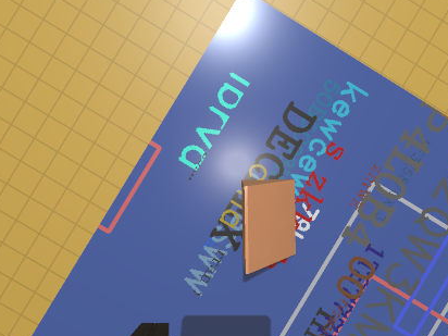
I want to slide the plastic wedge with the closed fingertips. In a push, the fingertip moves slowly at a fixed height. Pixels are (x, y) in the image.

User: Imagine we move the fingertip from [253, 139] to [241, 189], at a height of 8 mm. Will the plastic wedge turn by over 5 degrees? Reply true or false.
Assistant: true
